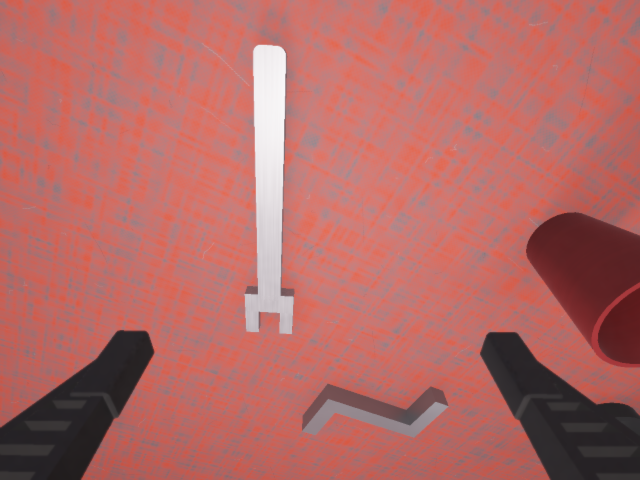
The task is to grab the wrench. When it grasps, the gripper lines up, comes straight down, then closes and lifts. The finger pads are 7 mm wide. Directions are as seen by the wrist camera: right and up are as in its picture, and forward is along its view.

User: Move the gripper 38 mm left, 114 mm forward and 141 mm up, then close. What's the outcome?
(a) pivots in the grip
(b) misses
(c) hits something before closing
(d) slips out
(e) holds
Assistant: a
